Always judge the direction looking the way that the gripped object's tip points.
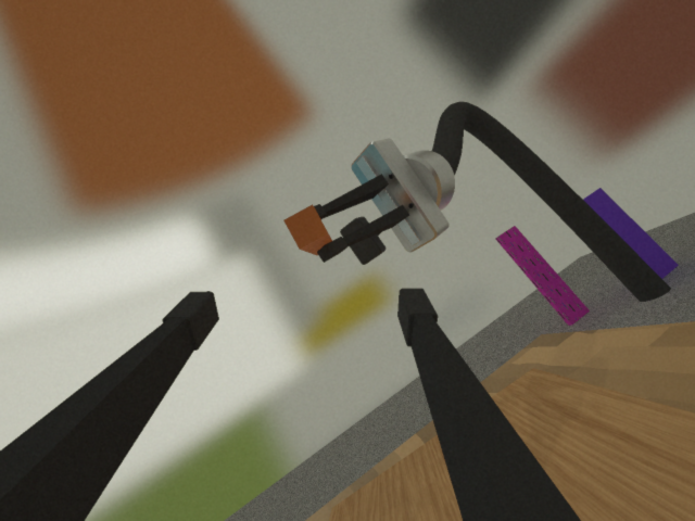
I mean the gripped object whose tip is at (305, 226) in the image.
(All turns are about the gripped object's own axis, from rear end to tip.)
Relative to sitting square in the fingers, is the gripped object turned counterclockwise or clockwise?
counterclockwise
